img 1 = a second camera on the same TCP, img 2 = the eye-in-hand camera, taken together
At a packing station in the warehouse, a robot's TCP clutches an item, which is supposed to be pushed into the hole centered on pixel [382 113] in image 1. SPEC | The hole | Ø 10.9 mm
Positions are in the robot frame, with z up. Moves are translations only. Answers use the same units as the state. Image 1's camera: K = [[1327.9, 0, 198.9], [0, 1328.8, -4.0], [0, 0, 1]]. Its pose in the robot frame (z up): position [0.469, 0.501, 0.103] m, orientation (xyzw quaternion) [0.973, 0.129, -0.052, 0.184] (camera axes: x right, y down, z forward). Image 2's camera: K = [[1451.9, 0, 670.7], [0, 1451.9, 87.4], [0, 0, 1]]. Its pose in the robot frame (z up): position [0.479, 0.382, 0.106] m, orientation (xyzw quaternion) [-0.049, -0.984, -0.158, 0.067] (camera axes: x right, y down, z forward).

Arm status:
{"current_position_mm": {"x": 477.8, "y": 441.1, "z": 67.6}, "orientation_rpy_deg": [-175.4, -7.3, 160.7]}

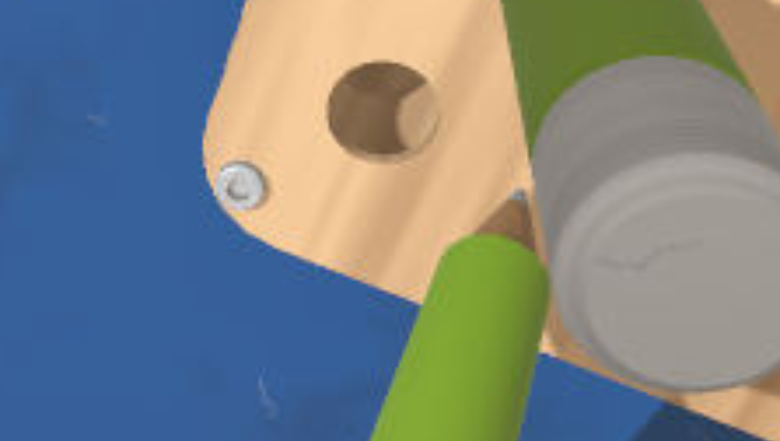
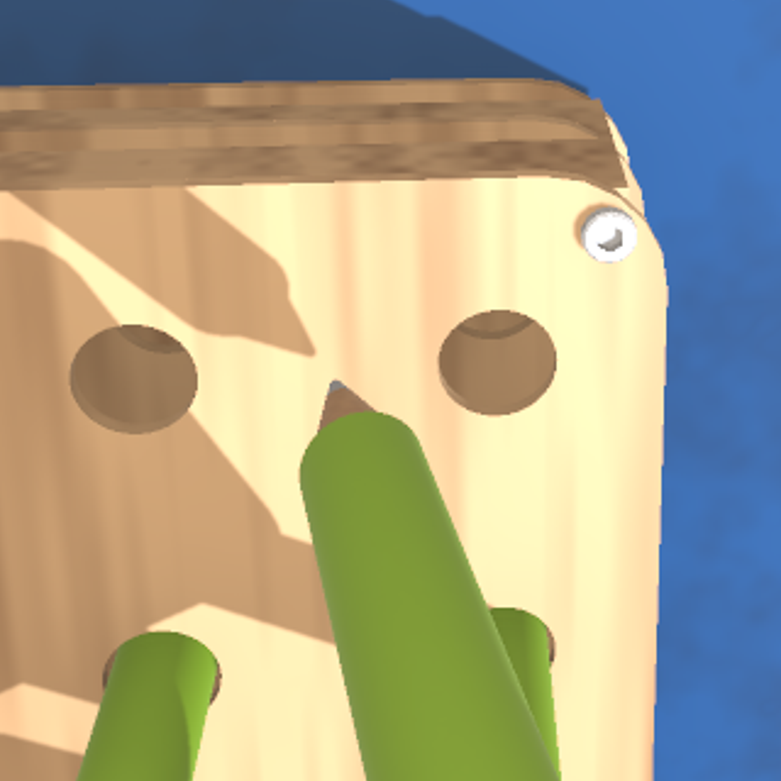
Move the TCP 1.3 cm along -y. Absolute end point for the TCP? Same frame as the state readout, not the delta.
{"x": 477.8, "y": 428.1, "z": 67.6}
